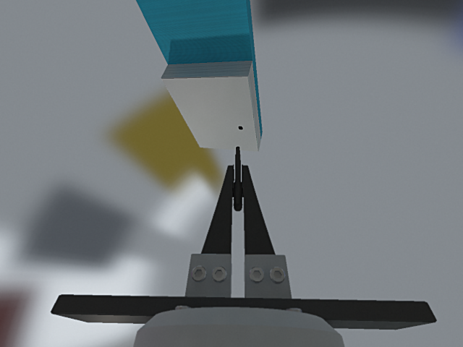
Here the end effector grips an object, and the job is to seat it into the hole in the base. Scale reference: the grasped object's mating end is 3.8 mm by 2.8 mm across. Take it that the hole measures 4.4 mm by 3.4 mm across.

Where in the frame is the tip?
[237, 148]
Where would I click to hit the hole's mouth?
[240, 127]
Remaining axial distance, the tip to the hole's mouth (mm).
18.1 mm
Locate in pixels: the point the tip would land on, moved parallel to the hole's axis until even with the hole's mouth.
[242, 127]
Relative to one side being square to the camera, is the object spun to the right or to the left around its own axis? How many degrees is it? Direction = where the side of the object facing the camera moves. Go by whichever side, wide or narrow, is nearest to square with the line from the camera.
Hard to tell from this view: probably between 36° left and 35° right. I'd look again from closer, or from another side.
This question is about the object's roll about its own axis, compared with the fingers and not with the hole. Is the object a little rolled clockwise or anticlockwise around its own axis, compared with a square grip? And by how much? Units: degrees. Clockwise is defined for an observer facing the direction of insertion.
Unclear from this view: probably between 38° clockwise and 33° anticlockwise. A closer look or another angle would help.
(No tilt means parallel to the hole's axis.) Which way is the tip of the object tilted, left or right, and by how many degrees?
Left, 9 degrees
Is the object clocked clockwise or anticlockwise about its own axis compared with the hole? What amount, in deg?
Hard to tell from this view: probably between 63° clockwise and 8° anticlockwise. A closer look or another angle would help.
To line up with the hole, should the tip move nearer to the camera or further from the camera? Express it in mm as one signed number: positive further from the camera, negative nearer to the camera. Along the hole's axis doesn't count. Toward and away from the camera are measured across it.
0.6
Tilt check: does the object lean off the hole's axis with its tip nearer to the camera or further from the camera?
Further
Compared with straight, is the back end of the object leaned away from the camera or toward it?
Toward the camera
